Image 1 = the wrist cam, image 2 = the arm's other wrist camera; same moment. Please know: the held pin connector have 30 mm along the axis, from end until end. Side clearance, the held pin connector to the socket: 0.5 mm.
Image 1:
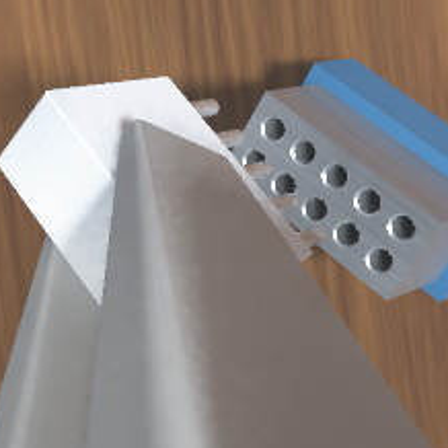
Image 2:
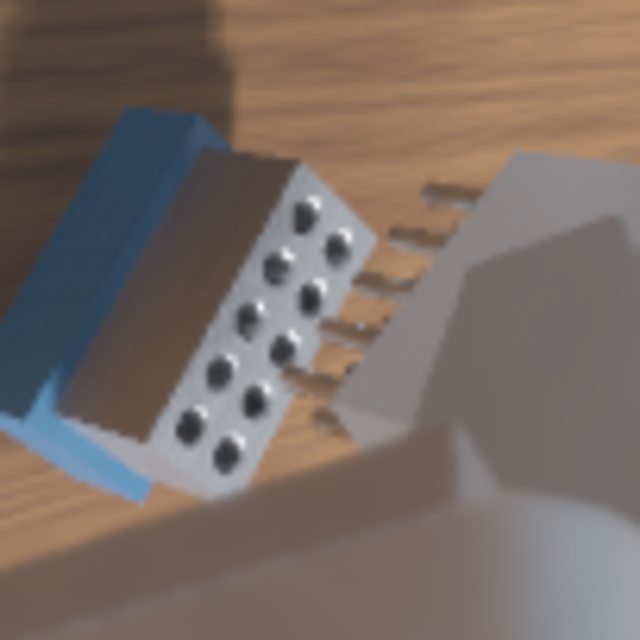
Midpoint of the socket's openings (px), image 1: [324, 193]
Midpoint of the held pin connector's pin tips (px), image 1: [250, 183]
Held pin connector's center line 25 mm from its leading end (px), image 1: [118, 214]
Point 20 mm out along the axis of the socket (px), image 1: [233, 218]
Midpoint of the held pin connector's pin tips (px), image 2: [374, 304]
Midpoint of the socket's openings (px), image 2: [267, 335]
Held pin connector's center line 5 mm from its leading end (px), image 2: [420, 313]
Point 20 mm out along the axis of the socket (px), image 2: [442, 379]
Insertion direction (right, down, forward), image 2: [-0.69, -0.18, 0.70]
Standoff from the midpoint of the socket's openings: 10.0 mm
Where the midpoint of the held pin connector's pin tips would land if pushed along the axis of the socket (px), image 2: [291, 286]
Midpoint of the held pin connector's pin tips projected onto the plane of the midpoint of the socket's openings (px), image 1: [294, 173]
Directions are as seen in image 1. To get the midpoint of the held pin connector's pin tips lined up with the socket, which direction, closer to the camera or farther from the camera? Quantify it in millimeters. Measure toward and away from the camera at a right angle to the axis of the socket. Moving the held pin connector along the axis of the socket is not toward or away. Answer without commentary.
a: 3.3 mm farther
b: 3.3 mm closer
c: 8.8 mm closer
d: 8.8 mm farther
b
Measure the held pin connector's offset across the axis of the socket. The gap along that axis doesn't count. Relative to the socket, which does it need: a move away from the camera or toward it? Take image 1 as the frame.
toward
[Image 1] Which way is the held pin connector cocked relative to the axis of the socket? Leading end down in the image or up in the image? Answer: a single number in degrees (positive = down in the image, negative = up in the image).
0
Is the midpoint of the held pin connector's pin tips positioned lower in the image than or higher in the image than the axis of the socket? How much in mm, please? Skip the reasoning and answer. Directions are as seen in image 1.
Higher, 3.4 mm
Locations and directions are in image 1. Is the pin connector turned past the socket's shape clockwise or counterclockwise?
clockwise
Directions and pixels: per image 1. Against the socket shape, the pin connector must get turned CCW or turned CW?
CCW
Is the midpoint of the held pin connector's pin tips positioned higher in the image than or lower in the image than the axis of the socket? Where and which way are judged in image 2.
Higher
